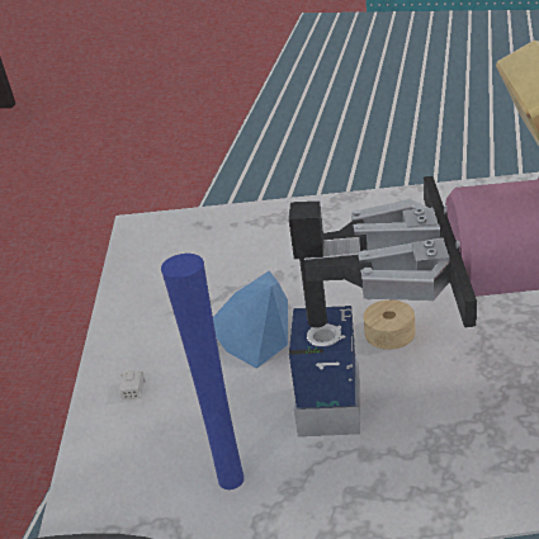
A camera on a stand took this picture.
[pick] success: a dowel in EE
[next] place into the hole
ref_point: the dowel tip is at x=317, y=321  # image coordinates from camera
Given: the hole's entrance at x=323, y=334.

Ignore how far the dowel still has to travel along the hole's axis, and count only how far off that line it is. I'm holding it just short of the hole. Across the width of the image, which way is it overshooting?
To the left.

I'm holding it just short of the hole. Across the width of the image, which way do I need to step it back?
To the right.

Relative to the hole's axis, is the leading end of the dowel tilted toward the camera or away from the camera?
away

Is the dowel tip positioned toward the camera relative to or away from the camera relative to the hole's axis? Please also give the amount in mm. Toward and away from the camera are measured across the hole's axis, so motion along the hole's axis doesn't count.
4.9 mm away

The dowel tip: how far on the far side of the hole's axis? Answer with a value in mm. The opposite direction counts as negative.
4.9

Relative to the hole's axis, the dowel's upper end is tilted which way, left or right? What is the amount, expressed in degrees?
0.2 degrees left
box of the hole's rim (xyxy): [313, 327, 334, 340]
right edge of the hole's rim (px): x=334, y=332
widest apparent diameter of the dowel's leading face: 20 px
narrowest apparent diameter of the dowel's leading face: 13 px
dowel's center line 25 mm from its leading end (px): x=313, y=285
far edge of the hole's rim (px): x=322, y=327
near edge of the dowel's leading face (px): x=318, y=327
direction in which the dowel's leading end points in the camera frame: [0.04, 0.76, 0.65]
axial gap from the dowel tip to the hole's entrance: 5.7 mm
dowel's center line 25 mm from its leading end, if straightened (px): x=313, y=284
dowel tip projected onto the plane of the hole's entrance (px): x=318, y=329
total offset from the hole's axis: 5.5 mm
